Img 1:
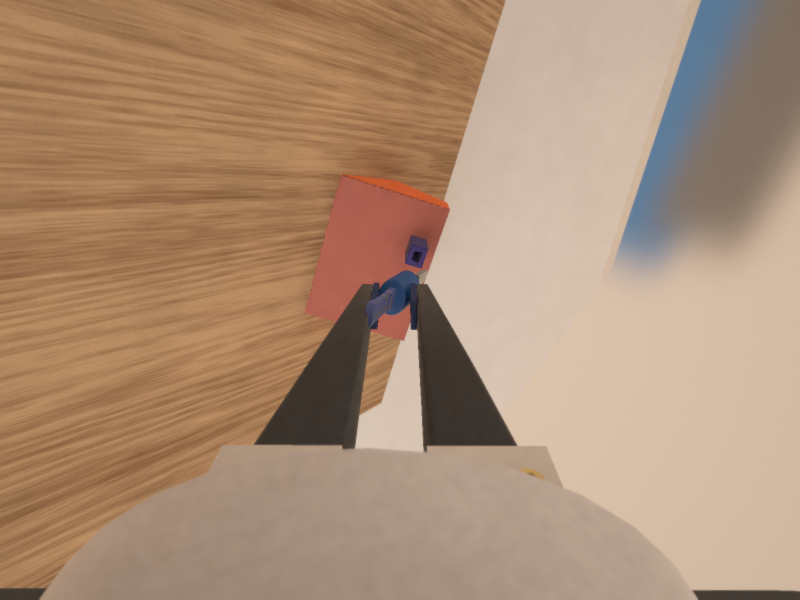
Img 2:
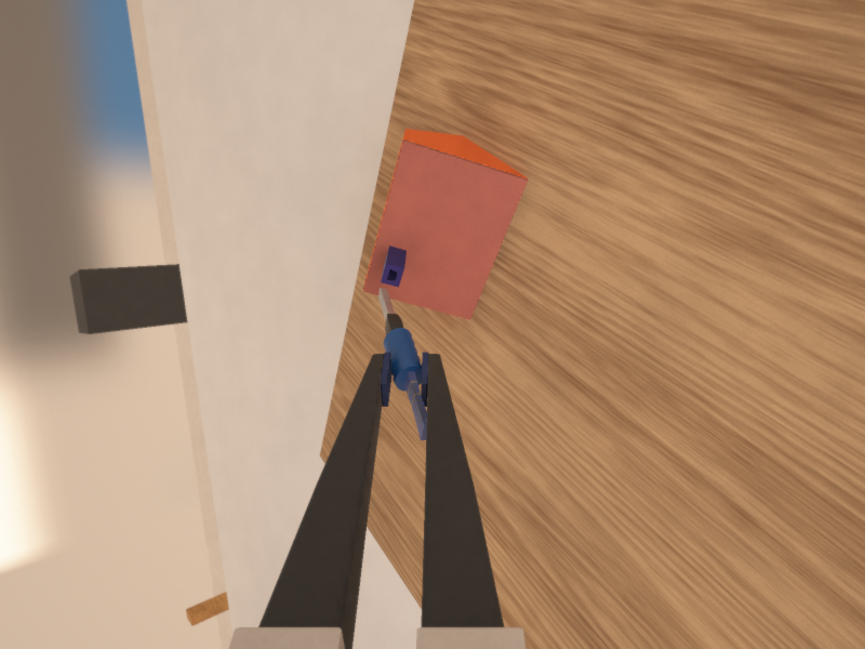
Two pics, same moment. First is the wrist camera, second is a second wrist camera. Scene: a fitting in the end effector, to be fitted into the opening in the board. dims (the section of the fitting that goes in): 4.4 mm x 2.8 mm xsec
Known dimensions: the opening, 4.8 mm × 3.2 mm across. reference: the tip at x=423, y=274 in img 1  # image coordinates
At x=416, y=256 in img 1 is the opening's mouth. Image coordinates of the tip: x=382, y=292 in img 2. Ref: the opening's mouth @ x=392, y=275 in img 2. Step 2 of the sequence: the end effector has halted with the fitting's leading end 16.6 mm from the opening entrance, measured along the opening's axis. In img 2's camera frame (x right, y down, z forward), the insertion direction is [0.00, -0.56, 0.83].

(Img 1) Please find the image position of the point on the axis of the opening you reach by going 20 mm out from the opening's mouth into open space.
x=418, y=272
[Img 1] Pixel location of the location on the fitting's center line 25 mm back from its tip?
x=406, y=287
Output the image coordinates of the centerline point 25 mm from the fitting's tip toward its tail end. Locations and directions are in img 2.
x=397, y=339
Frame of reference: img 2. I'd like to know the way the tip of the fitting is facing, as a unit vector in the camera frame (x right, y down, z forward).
[-0.26, -0.65, 0.71]
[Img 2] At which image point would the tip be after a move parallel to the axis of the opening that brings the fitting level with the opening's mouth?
x=386, y=270
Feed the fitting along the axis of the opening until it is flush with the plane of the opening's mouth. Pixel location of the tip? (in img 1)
x=421, y=261
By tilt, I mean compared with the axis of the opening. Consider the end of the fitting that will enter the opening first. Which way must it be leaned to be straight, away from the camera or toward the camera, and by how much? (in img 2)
Away from the camera, 5°
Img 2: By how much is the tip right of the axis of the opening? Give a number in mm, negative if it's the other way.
-2.5
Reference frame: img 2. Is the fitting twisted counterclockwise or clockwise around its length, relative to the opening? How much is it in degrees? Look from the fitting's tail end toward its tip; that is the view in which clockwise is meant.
counterclockwise, 7°
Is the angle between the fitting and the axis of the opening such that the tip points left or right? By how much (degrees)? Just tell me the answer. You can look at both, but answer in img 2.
left, 17°
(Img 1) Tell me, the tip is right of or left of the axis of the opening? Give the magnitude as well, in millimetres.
right, 1.8 mm
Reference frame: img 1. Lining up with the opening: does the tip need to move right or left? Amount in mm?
left, 1.8 mm
